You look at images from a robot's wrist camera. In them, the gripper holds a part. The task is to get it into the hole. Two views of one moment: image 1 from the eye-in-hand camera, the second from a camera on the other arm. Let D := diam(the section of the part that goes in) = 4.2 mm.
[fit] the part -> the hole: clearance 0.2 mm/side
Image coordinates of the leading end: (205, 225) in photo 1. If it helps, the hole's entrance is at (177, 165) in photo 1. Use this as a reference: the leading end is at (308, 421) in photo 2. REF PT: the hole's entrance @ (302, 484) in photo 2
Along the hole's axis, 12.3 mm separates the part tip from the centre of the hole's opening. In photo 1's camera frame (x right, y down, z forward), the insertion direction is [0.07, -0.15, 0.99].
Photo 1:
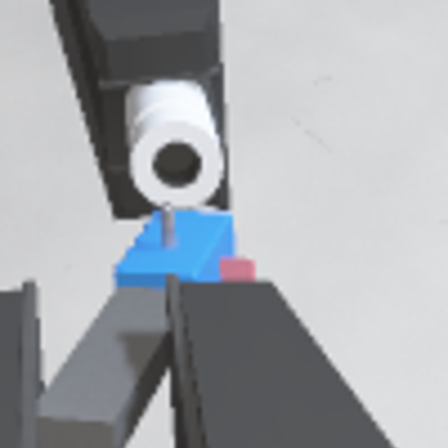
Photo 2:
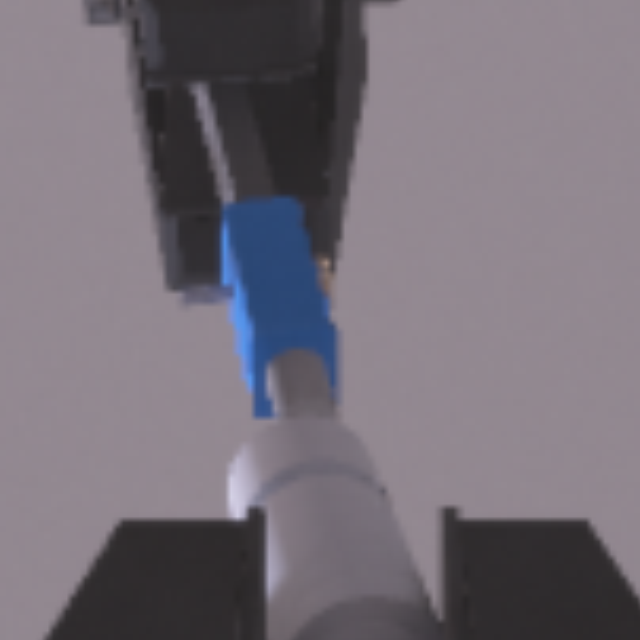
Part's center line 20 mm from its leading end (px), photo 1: (157, 302)
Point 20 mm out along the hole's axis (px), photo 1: (190, 230)
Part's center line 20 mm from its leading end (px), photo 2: (260, 243)
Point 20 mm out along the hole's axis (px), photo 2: (257, 354)
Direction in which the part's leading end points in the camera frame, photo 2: [0.13, 0.51, -0.85]
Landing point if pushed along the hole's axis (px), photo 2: (339, 506)
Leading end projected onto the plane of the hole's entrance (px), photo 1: (195, 185)

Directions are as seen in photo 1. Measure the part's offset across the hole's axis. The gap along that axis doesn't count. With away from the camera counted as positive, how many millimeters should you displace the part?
-2.5 mm

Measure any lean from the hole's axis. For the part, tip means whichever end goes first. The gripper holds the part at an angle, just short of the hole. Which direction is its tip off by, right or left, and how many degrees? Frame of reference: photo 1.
Right, 16 degrees

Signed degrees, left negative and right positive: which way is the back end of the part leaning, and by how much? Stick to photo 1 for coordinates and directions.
-16°

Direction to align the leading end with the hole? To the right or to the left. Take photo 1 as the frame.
Left

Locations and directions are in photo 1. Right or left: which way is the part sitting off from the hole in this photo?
right

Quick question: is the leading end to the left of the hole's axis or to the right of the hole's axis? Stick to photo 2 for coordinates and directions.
Right

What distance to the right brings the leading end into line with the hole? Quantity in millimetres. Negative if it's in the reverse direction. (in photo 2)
-1.8
